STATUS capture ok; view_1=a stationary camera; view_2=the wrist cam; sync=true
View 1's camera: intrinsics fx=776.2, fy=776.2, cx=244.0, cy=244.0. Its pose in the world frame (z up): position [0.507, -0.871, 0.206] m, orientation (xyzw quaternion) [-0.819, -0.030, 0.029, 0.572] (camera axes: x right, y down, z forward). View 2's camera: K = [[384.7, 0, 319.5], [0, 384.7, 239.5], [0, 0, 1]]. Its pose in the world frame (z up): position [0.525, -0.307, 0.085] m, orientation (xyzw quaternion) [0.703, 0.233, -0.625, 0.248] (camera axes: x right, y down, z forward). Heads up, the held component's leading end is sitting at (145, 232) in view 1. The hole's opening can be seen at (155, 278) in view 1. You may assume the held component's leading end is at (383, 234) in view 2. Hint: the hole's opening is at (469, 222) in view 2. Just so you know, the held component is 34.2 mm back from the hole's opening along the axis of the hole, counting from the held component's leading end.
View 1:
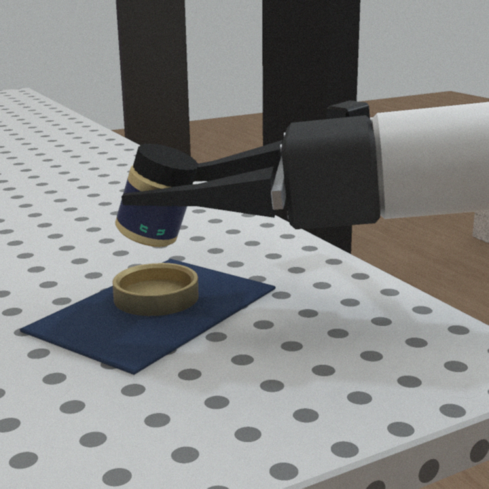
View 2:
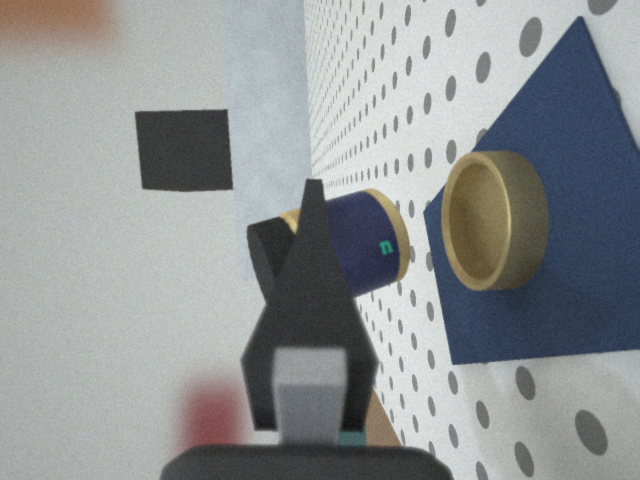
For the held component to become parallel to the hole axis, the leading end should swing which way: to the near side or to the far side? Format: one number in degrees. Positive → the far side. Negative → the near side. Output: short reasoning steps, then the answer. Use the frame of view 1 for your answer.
If it were straight, the held component would be seen about 71° from end-on
It's seen about 66° from end-on
Its tail end leans 71 - 66 = 5° to the near side, so its leading end points to the far side
Final answer: -5
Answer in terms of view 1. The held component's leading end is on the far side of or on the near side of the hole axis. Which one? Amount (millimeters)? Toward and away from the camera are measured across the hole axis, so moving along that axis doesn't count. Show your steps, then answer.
View 1: leading end at (145, 232), hole at (155, 278)
View 2: leading end at (383, 234), hole at (469, 222)
Let g be the gap along the axis, d the offset away from view 1's camera, and s the offset to the right in view 1
s ≈ -4.7 mm
In view 1 it looks 29.4 mm out along the axis: 0.92 g + 0.38 d = 29.4
In view 2 it looks 3.2 mm across the axis (down is positive): -0.9 d + 0.44 s = 3.2
Solving: g = 34.4 mm, d = -5.9 mm
Final answer: 5.9 mm to the near side
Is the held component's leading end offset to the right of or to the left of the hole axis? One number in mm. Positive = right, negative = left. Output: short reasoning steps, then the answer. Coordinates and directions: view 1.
Leading end at (145, 232), hole at (155, 278)
Gap along the axis ≈ 34.2 mm
Pushed straight in, it lands at (148, 282)
Its miss has a component of 7.2 px left
Scale that way ≈ 1.53 px/mm
Offset = 7.2 / 1.53 = 4.7 mm
Final answer: -4.7
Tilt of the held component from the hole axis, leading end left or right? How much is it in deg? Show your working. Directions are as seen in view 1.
Leading end at (145, 232)
50 mm back along its center line: (166, 161)
If it were straight, that would be at (140, 156)
The difference has a component of 25.8 px right
At about 1.63 px/mm, that's 25.8 / 1.63 = 15.8 mm
Its tail end leans asin(15.8 / 50) = 18° that way, so its leading end points left
Final answer: 18° left
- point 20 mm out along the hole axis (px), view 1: (153, 250)
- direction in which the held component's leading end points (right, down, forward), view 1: [-0.31, 0.87, 0.38]
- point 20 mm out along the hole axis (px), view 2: (422, 224)
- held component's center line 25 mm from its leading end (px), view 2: (330, 251)
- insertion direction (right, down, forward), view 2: [0.99, -0.06, 0.10]
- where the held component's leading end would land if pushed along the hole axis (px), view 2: (461, 229)
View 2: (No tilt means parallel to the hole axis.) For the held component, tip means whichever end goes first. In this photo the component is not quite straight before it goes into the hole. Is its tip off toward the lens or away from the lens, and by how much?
Away from the lens, 14°
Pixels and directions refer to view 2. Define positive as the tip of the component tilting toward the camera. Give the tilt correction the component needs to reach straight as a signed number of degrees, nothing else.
14
